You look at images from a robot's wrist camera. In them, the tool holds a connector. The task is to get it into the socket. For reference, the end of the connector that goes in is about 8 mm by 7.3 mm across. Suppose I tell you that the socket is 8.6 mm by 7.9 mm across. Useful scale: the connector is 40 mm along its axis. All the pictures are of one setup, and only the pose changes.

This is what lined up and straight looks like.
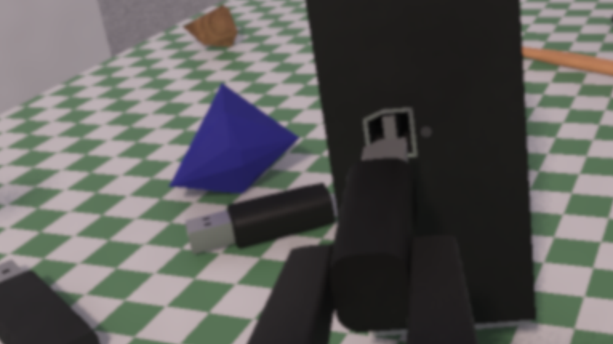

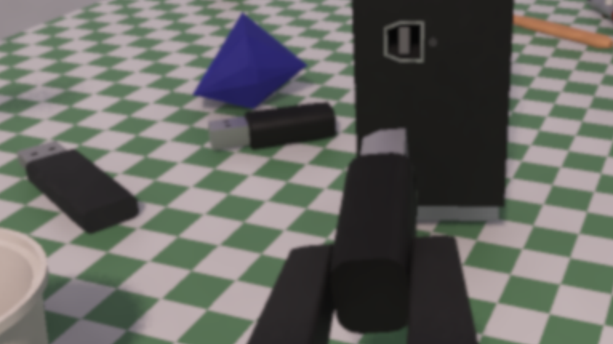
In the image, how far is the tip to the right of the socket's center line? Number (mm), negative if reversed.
-1.1

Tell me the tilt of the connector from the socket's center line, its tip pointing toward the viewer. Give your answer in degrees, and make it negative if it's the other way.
2.6

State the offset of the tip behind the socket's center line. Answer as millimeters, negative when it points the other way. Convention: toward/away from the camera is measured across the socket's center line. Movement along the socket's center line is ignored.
0.7
